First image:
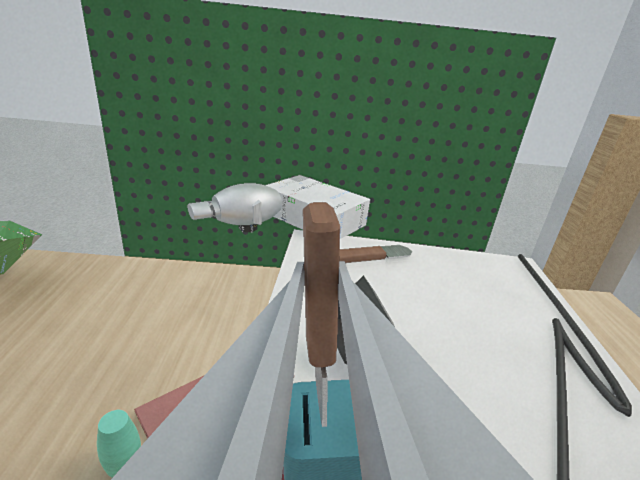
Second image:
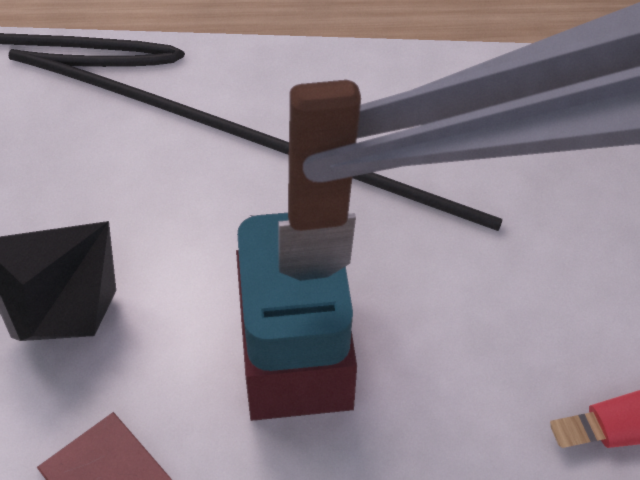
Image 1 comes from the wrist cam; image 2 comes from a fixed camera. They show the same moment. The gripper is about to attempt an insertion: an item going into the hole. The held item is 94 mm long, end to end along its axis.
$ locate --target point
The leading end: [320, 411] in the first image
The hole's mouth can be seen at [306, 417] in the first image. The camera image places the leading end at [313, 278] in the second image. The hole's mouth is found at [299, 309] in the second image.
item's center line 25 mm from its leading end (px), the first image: [320, 370]
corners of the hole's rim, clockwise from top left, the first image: [302, 393], [307, 393], [310, 444], [304, 444]
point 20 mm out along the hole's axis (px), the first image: [305, 386]
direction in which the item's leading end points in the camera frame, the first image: [0.00, 0.87, 0.49]
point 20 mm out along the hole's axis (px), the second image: [299, 280]
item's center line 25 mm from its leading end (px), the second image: [316, 237]
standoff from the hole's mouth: 10.9 mm
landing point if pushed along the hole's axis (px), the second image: [313, 294]
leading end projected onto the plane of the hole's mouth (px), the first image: [320, 428]

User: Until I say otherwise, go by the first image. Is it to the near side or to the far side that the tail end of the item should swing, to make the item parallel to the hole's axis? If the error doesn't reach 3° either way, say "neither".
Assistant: neither

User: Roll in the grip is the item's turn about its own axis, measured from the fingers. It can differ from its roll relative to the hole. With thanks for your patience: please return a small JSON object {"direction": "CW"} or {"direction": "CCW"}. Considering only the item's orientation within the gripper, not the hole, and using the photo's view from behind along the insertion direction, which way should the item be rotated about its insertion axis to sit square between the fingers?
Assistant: {"direction": "CW"}

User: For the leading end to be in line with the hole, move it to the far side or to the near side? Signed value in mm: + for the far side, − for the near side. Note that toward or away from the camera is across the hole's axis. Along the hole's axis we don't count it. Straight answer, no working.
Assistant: 5.5

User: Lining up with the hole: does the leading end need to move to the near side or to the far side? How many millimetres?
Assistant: 5.5 mm to the far side

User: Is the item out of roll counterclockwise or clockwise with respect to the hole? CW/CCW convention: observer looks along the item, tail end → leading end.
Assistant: counterclockwise

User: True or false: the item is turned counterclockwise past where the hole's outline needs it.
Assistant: True

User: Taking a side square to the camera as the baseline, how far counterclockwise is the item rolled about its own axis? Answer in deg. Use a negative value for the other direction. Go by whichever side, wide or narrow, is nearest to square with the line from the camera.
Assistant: 7
